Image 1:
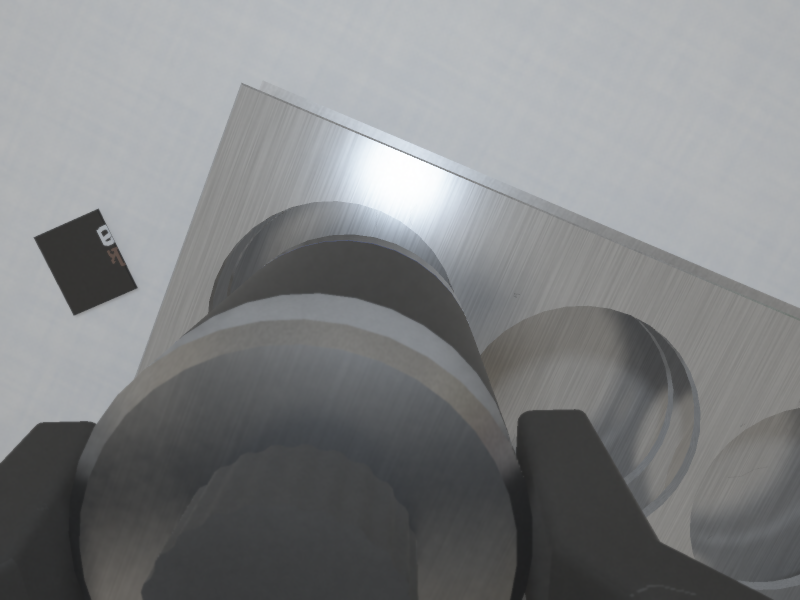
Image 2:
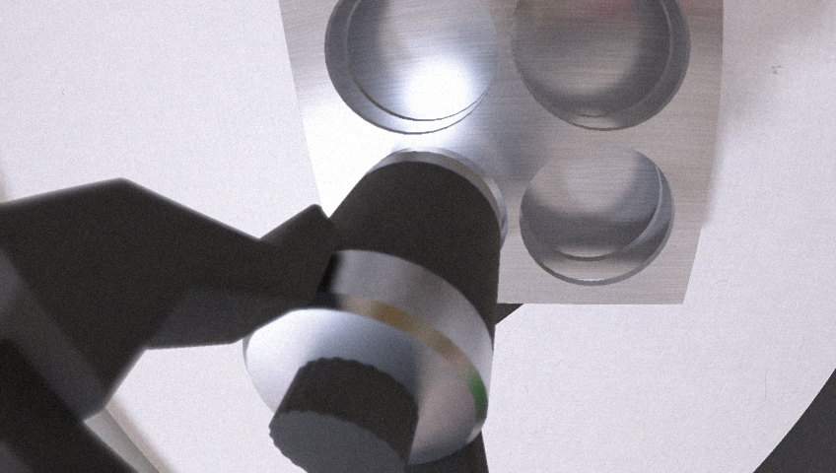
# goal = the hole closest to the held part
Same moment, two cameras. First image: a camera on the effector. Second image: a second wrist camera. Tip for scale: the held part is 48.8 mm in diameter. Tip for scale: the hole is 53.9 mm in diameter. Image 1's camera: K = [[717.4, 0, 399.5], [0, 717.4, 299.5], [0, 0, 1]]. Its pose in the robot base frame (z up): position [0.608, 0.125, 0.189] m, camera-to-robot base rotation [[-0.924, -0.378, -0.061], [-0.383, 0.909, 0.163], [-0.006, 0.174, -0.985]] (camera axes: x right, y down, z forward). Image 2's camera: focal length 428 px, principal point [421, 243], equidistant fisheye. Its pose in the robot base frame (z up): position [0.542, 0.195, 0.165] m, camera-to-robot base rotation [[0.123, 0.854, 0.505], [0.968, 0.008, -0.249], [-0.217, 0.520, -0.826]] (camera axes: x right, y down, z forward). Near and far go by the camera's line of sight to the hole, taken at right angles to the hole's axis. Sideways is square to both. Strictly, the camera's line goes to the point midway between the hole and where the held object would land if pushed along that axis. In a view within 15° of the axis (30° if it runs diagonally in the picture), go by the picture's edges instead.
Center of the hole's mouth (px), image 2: [429, 220]
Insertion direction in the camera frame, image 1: [0.01, -0.17, 0.98]
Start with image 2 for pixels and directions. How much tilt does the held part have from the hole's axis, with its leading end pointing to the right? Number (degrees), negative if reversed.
-1
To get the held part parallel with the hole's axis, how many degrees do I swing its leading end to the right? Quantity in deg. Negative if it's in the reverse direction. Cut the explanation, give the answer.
1
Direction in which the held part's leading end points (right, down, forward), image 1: [0.01, -0.21, 0.98]
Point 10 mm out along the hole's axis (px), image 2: [423, 235]
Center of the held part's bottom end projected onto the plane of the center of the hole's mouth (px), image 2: [431, 206]
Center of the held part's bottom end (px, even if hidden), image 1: [349, 354]
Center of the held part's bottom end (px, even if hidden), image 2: [424, 222]
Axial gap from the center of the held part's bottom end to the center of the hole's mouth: 11.0 mm
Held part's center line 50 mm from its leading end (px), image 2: [383, 327]
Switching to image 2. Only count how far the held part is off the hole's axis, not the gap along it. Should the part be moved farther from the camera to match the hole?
Yes
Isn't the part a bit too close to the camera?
Yes
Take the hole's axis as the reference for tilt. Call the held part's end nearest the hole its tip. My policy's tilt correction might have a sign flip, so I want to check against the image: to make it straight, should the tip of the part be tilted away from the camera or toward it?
The tip should be tilted toward the camera.
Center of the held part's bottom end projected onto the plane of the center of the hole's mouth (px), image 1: [353, 341]
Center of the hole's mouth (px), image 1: [333, 327]
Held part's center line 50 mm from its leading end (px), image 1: [321, 463]
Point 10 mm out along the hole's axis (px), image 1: [328, 338]
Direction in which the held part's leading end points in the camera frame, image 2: [0.18, -0.51, 0.84]
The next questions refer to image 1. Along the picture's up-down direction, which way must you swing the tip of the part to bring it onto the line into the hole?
Downward
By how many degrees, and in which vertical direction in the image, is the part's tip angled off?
2° up
